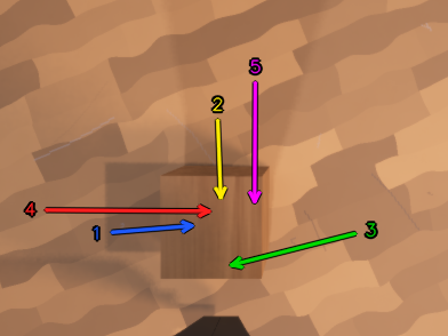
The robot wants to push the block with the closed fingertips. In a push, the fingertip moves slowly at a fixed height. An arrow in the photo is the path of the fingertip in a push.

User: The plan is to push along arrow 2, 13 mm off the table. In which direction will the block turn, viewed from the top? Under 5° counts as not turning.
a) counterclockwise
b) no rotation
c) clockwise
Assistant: b

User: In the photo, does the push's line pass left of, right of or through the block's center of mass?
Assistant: Through it

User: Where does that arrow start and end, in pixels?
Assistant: From (217, 120) to (220, 197)
